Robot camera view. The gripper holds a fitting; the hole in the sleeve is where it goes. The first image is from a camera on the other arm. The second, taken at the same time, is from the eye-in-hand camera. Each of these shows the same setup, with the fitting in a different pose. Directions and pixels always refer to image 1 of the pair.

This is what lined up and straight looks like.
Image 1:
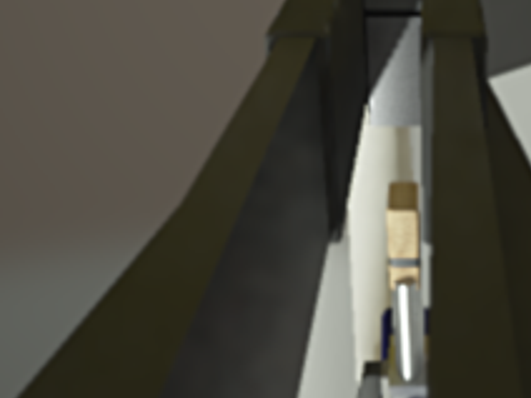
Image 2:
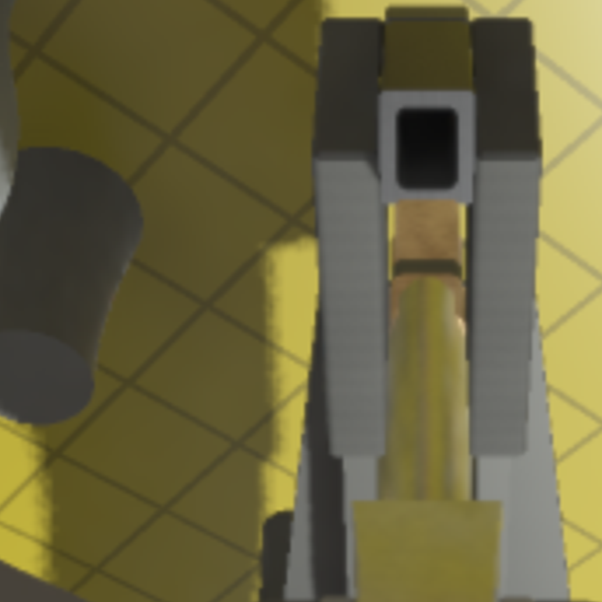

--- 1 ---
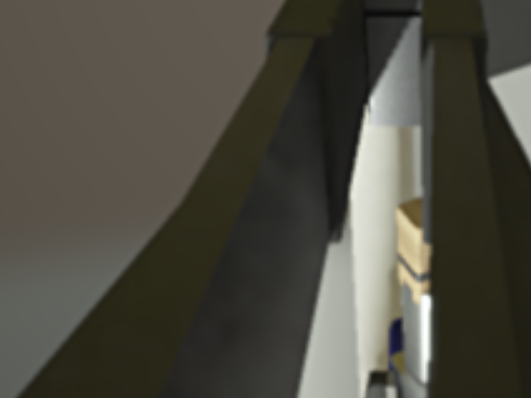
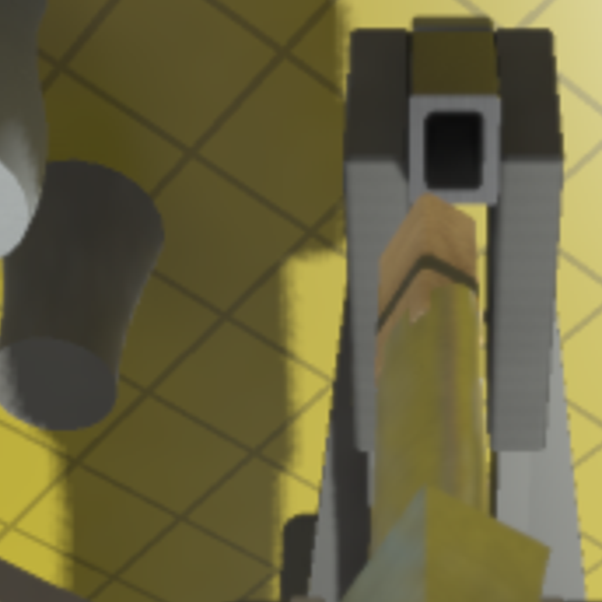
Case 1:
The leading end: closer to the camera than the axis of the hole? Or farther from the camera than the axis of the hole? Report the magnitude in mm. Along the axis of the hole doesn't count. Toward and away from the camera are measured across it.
Farther, 2.4 mm
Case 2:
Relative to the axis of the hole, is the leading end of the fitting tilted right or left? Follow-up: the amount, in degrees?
0°
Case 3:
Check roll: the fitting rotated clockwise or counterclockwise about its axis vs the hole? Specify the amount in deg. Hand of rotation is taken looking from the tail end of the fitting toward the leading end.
Clockwise, 31°
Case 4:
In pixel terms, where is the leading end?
[418, 212]
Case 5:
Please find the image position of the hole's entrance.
[399, 104]

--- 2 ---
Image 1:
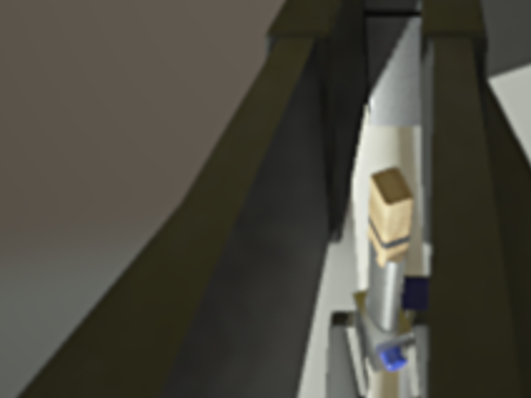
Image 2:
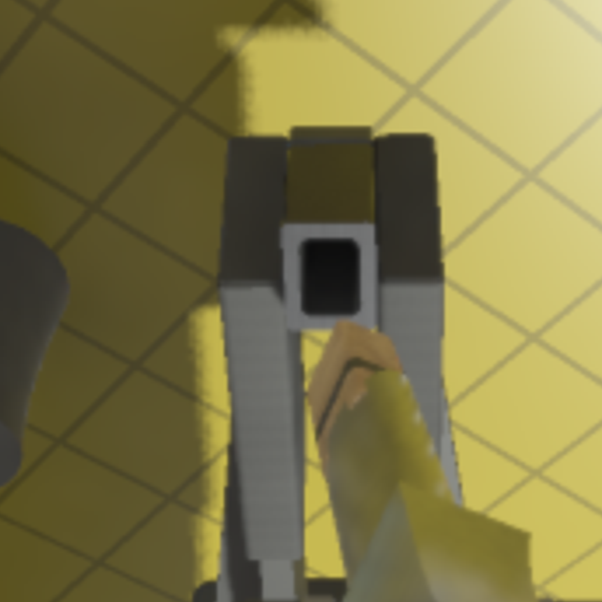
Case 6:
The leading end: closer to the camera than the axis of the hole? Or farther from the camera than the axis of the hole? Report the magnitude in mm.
Farther, 0.2 mm
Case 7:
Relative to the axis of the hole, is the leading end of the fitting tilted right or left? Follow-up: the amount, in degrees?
Right, 4°
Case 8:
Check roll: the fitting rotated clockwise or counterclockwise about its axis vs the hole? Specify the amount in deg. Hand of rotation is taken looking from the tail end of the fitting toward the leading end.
Clockwise, 26°
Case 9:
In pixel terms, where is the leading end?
[391, 185]
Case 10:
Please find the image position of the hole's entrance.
[399, 104]

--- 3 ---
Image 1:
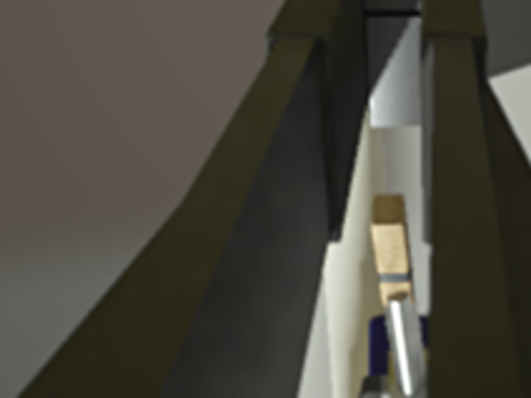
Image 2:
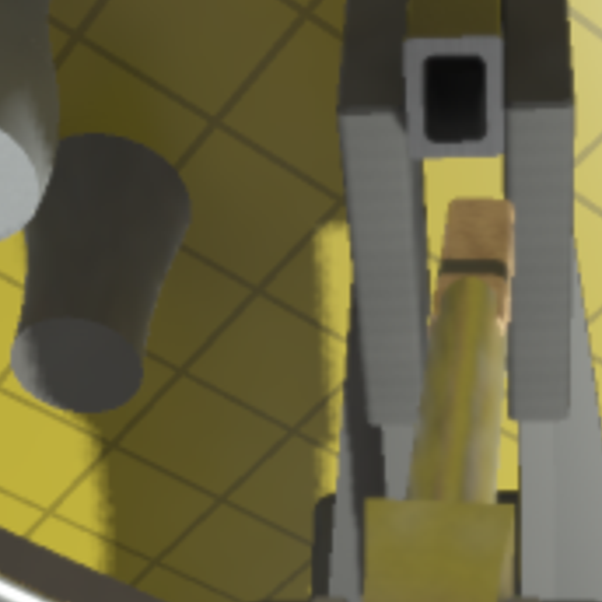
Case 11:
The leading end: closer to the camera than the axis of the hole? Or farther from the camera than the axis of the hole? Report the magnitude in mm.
Closer, 5.4 mm
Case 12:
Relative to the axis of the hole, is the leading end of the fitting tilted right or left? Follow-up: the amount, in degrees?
Left, 3°
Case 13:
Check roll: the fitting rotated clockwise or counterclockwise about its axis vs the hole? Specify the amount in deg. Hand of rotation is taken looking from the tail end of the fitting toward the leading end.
Clockwise, 2°
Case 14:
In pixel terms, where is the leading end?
[388, 209]
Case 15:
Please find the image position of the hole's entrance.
[399, 104]

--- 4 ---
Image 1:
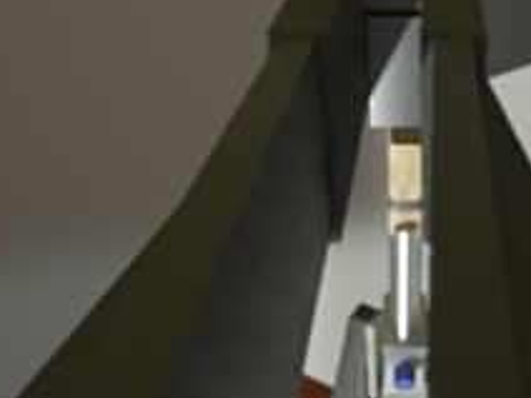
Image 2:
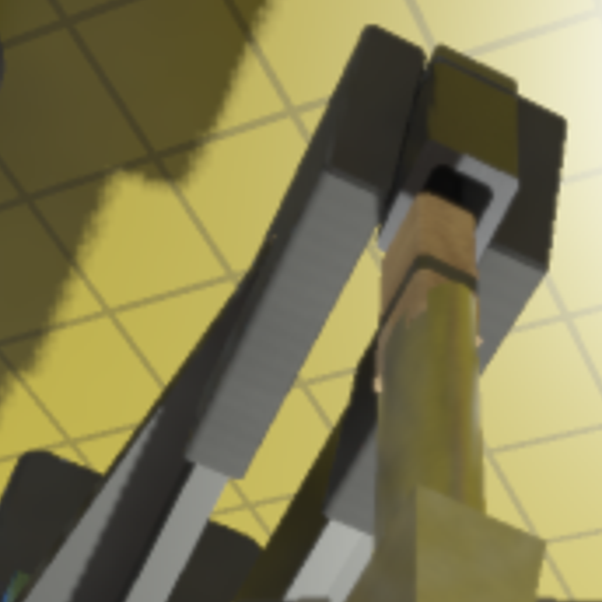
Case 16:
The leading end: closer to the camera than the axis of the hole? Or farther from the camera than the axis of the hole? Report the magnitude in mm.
Closer, 1.0 mm
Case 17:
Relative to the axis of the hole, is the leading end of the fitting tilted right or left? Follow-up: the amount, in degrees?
Right, 2°
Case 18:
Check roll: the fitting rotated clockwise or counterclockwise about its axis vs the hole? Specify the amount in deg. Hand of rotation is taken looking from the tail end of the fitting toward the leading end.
Clockwise, 2°
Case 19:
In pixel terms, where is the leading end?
[407, 130]
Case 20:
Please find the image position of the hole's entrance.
[399, 104]

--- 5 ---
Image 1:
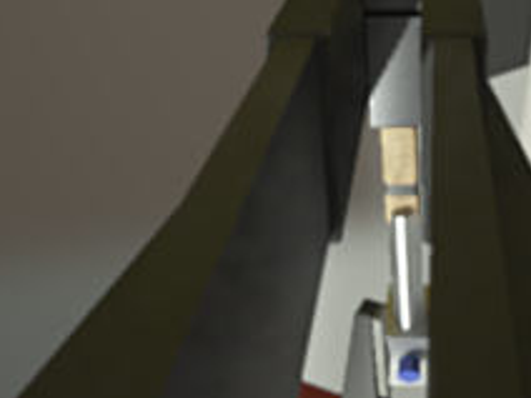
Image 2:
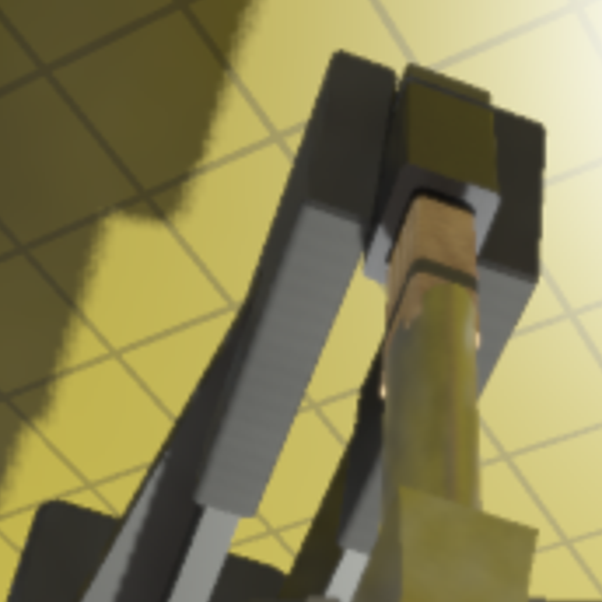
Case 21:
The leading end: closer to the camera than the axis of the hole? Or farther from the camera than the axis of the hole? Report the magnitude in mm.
Farther, 0.1 mm
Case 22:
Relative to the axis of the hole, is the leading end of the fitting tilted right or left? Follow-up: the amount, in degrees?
0°
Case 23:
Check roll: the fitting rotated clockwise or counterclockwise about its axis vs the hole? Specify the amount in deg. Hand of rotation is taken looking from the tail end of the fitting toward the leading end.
0°
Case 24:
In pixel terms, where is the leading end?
[399, 113]
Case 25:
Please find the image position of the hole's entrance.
[399, 104]
